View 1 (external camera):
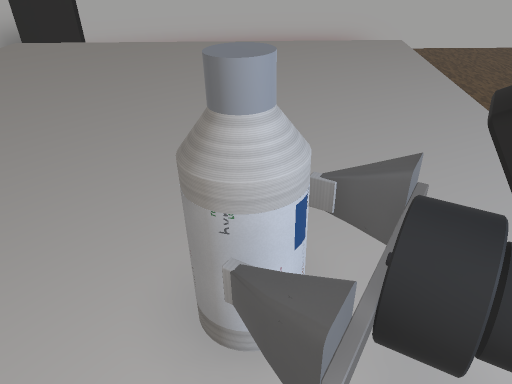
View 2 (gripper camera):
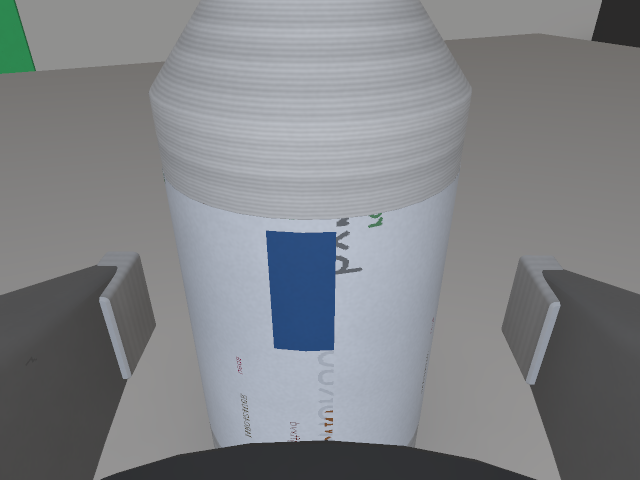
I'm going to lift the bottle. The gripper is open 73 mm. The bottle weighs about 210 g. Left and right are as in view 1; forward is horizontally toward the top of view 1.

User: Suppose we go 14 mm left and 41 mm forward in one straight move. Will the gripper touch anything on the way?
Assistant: Yes
